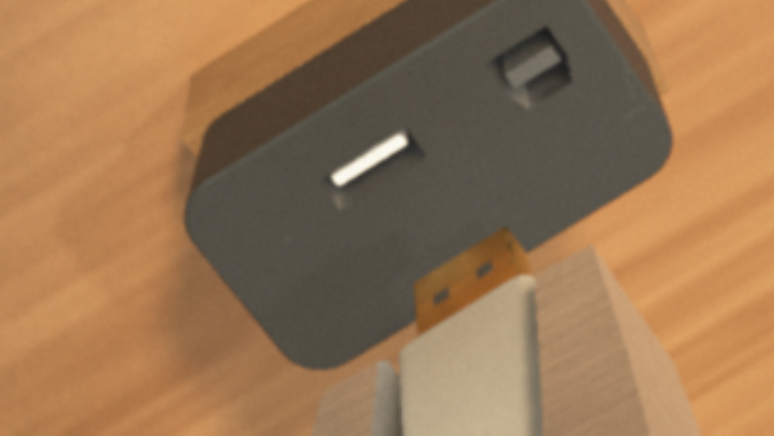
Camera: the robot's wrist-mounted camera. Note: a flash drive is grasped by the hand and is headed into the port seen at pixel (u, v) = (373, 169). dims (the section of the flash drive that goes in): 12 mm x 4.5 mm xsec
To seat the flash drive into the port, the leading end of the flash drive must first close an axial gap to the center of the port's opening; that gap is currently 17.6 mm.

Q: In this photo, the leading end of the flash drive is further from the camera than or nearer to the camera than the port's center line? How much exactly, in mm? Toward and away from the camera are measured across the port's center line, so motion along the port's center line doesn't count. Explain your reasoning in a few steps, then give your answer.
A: Leading end at (469, 268), port at (373, 169)
Gap along the axis ≈ 17.6 mm
Pushed straight in, it lands at (463, 183)
Its miss has a component of 18.4 px further from the camera
Scale that way ≈ 7.58 px/mm
Offset = 18.4 / 7.58 = 2.4 mm
Answer: 2.4 mm further
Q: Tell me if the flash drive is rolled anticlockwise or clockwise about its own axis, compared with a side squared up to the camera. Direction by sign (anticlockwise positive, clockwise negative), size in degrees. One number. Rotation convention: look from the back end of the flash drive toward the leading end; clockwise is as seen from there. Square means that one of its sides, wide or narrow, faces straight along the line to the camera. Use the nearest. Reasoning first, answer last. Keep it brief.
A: Across its leading end, its midline runs from (423, 297) to (516, 239)
Square to the camera, that would run from (414, 278) to (524, 258)
So it's rolled about 25° anticlockwise
Answer: 25
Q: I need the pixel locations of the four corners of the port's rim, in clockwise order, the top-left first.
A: (318, 181), (405, 127), (428, 157), (341, 211)
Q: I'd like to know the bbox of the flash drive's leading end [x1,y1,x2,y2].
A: [411, 224, 527, 312]
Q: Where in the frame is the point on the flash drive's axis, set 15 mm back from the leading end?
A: (482, 352)
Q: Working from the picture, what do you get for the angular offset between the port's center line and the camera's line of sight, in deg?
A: 30
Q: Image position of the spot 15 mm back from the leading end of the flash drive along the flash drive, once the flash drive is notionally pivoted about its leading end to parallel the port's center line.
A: (476, 356)
